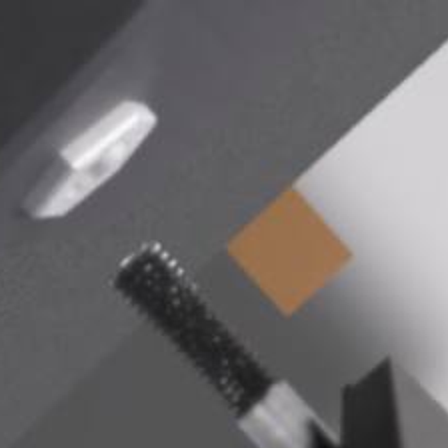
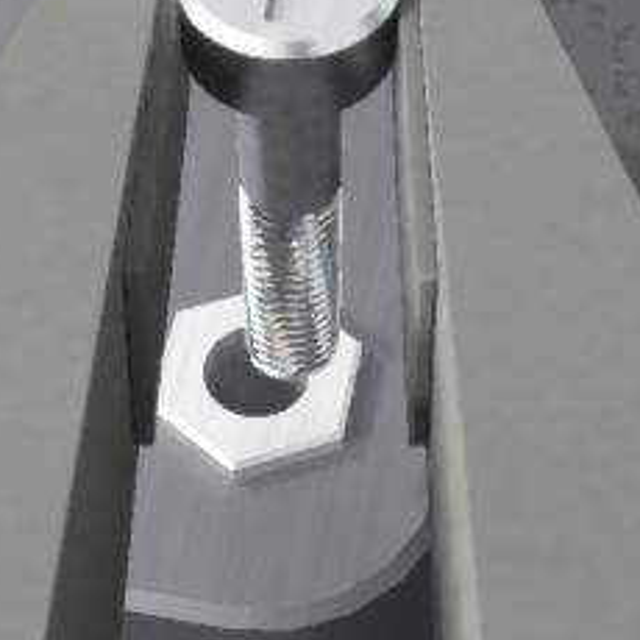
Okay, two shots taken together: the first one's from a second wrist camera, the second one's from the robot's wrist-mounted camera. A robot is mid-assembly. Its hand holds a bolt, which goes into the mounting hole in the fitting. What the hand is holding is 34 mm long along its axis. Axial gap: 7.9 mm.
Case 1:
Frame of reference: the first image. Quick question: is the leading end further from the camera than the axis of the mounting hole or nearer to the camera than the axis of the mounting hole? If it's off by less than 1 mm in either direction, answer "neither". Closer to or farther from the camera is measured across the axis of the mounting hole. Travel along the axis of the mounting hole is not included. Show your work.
The first image: leading end at x=130, y=260, mounting hole at x=98, y=169
The second image: leading end at x=292, y=342, mounting hole at x=257, y=370
Let g be the gap along the axis, d the offset away from the first image's camera, and s the offset to the right in the first image
s ≈ -3.4 mm
In the first image it looks 7.4 mm out along the axis: 0.98 g + 0.17 d = 7.4
In the second image it looks 1.6 mm out along the axis: 0.54 g + 0.76 d + 0.37 s = 1.6
Solving: g = 7.9 mm, d = -1.8 mm
So: nearer
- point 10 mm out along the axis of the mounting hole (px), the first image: x=175, y=254
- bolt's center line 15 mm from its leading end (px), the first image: x=244, y=385
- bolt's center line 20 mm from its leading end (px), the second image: x=290, y=143
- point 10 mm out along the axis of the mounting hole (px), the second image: x=254, y=284
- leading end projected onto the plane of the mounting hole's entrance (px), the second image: x=293, y=408
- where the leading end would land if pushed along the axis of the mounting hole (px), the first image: x=67, y=192
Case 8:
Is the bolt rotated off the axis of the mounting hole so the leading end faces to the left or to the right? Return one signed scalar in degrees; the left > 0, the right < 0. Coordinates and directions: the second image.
0
